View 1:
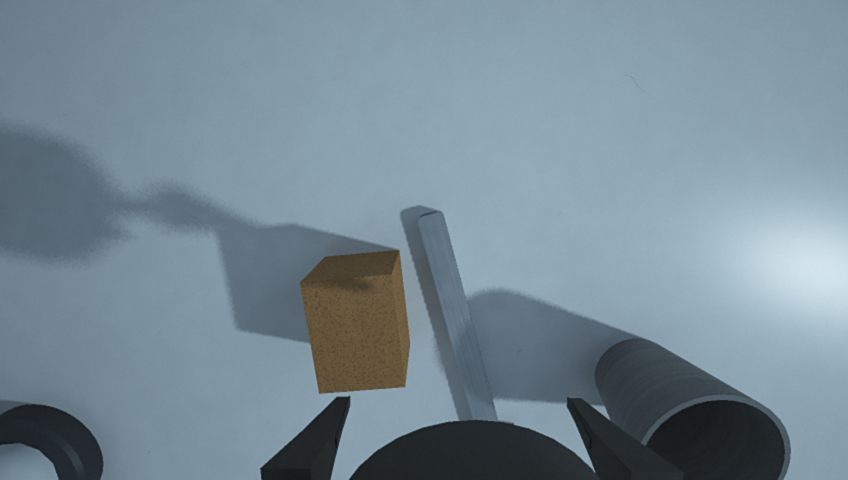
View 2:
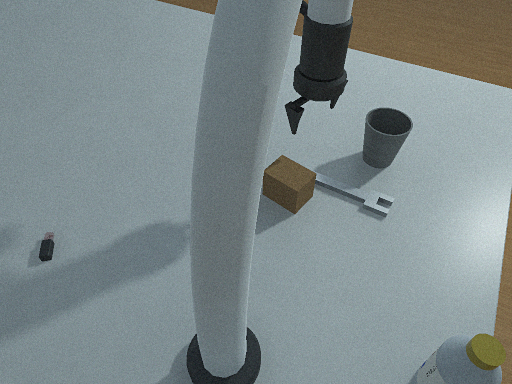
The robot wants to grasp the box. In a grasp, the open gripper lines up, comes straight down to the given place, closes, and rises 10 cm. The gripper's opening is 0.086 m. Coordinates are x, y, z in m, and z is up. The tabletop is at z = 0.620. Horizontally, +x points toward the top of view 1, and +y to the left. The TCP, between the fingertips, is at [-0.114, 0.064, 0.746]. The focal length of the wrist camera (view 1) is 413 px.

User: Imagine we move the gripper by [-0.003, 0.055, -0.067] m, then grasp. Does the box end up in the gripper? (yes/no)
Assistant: no

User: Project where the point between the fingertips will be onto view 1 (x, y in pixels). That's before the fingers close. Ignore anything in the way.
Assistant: [352, 332]

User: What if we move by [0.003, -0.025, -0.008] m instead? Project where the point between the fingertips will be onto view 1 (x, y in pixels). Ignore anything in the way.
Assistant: [518, 382]

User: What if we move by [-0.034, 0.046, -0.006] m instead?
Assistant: [349, 461]
